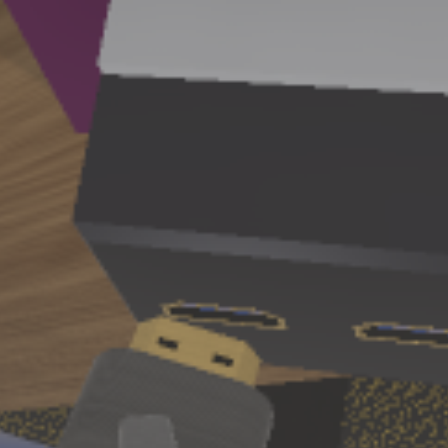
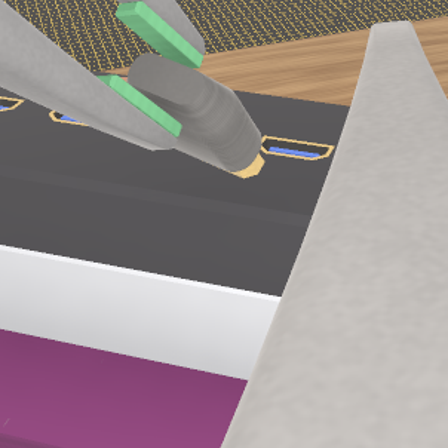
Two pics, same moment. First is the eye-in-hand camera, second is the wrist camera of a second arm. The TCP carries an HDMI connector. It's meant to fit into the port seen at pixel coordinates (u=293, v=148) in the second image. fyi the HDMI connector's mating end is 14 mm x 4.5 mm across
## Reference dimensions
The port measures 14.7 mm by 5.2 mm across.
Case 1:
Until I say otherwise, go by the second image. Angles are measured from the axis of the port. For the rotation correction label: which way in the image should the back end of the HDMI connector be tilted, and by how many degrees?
Right, 14°
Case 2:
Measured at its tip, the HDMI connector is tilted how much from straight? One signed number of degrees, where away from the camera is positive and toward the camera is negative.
+32°
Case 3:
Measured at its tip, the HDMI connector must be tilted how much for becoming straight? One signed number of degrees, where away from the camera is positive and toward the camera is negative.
-32°
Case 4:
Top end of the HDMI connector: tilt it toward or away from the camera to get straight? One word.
away
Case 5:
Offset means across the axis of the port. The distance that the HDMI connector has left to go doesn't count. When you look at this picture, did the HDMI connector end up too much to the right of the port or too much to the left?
left
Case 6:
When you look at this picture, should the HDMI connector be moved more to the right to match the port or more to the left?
right
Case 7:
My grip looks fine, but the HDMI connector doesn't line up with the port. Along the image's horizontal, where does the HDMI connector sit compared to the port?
To the left of it.
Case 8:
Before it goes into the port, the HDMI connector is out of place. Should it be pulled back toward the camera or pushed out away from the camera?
Pushed out
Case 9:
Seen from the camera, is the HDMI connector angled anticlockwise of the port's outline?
No
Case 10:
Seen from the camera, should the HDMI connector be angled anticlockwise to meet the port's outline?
Yes
